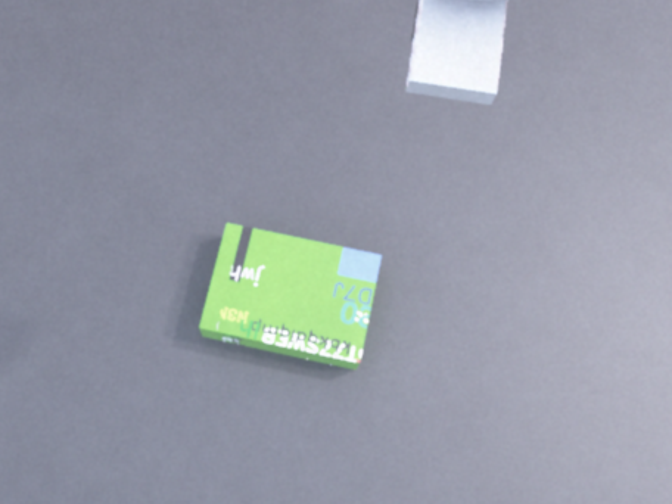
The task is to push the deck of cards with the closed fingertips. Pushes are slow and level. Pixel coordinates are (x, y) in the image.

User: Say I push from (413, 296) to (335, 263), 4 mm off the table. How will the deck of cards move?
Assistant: It slides, and turns counterclockwise by about 15° (seen from above).
